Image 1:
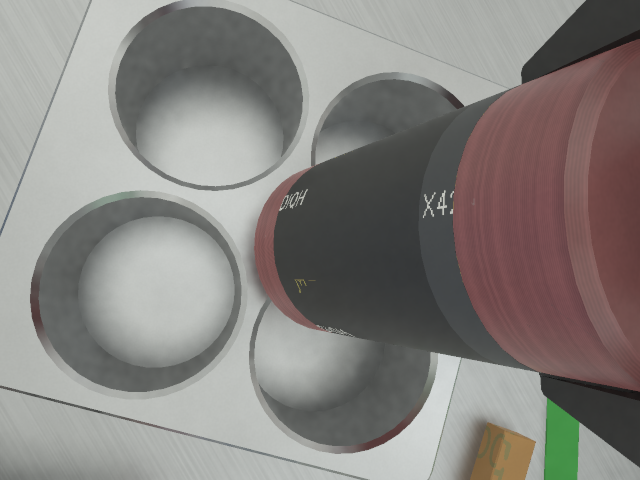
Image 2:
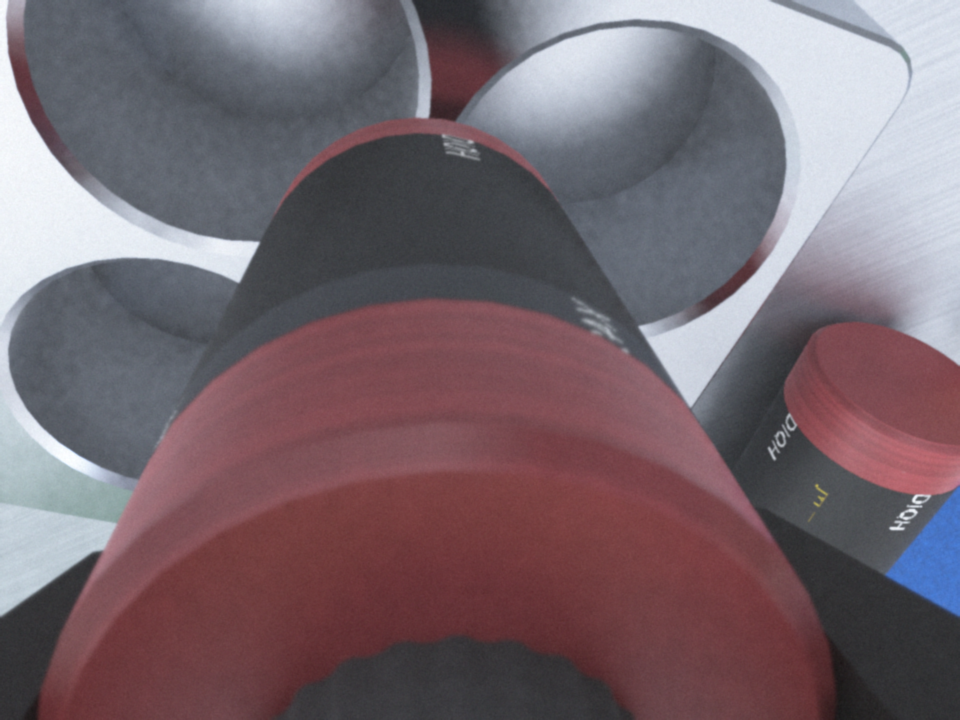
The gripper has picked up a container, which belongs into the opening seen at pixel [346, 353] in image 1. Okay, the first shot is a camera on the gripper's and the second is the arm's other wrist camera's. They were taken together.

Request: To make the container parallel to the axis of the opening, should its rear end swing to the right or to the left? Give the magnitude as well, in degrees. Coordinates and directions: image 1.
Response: left, 16°
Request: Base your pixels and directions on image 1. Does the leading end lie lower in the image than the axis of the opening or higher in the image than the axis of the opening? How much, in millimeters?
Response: higher, 36 mm
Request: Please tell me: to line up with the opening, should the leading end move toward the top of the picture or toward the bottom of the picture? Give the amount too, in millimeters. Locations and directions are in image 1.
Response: down, 36 mm
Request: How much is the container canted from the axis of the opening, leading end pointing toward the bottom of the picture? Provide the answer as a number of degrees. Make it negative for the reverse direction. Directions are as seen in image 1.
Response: -1
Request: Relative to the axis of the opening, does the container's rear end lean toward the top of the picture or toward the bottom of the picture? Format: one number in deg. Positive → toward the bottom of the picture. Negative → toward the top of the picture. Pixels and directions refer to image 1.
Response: +1
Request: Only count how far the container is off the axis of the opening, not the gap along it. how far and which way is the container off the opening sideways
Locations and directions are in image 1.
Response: 9 mm left
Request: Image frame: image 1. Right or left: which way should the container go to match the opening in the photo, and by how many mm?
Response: Right, 9 mm
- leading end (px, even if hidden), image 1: [328, 248]
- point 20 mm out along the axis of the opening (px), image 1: [362, 361]
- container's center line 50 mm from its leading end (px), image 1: [423, 239]
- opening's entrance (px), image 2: [615, 203]
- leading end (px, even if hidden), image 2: [421, 269]
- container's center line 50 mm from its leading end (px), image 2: [427, 386]
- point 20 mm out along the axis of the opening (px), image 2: [634, 263]
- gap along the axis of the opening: 10 mm
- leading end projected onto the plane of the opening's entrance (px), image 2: [420, 239]
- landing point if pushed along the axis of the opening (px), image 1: [322, 250]
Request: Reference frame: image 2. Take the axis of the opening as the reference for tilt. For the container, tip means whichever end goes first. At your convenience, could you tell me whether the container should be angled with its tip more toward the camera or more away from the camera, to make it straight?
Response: Toward
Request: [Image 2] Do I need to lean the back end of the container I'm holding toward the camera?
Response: No.
